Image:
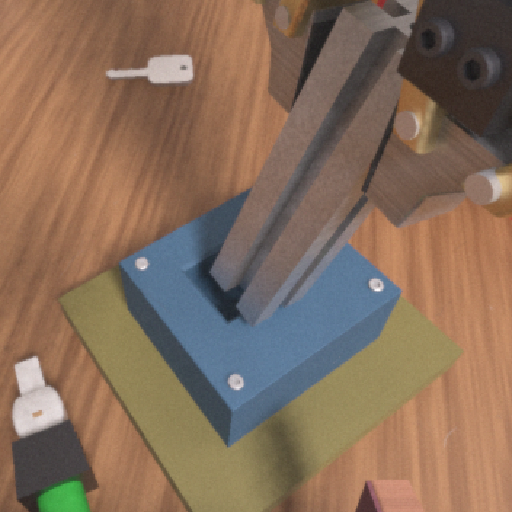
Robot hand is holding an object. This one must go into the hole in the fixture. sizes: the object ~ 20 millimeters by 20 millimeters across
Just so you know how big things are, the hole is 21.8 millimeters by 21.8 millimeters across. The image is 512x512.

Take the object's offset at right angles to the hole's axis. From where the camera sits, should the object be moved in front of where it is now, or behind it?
behind
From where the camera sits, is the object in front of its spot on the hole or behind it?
in front
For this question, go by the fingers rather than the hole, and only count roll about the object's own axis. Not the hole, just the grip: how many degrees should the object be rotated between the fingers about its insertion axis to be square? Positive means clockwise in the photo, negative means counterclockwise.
12°
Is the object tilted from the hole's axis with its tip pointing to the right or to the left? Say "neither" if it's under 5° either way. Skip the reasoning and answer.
left
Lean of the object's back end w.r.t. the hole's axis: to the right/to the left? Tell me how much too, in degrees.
right, 14°
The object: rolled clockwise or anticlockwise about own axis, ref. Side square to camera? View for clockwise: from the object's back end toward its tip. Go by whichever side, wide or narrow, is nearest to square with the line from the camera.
clockwise
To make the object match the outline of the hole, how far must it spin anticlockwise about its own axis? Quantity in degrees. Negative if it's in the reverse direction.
0
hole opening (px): x=234, y=275
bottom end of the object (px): x=255, y=285
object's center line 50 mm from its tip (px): x=328, y=173
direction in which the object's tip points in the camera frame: [-0.18, 0.61, 0.77]
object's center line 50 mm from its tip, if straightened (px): x=272, y=166
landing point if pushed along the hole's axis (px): x=254, y=293
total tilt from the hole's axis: 14°
